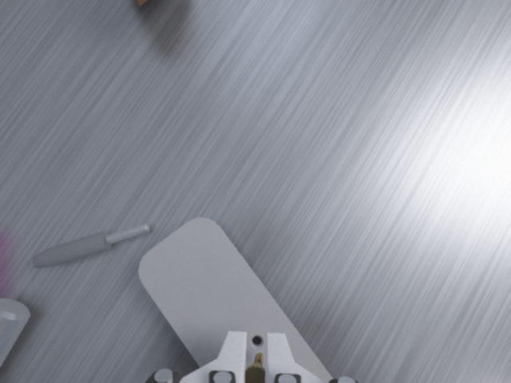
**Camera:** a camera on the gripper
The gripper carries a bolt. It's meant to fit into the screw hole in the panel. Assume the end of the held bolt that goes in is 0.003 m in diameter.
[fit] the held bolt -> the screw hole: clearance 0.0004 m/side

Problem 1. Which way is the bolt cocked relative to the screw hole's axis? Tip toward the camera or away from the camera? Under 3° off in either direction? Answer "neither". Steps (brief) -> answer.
Tip at (259, 356)
10 mm back along its center line: (257, 367)
If it were straight, that would be at (259, 366)
The difference has a component of 1.4 px away from the camera
At about 3.18 px/mm, that's 1.4 / 3.18 = 0.4 mm
Its back end leans asin(0.4 / 10) = 2° that way, so its tip points toward the camera
=> neither
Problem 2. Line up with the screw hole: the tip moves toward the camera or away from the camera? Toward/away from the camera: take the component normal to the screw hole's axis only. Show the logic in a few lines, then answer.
Tip at (259, 356), screw hole at (256, 341)
Gap along the axis ≈ 5.2 mm
Pushed straight in, it lands at (259, 352)
Its miss has a component of 10.4 px away from the camera
Scale that way ≈ 2.79 px/mm
Offset = 10.4 / 2.79 = 3.7 mm
=> toward
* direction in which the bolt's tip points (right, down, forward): [0.09, 0.10, 0.99]
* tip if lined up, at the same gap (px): (256, 345)
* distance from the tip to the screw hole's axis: 3.9 mm
